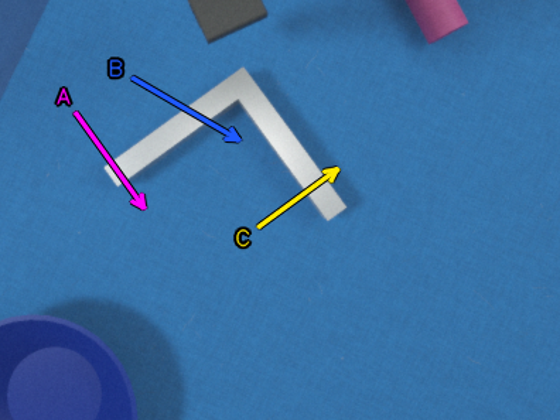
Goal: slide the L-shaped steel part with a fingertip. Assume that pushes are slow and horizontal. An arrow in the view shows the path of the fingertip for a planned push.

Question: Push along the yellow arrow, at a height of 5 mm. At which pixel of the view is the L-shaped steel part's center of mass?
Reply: (233, 139)

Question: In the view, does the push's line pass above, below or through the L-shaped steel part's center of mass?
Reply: Below it

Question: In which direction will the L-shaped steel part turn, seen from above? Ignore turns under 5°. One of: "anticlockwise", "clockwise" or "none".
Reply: anticlockwise
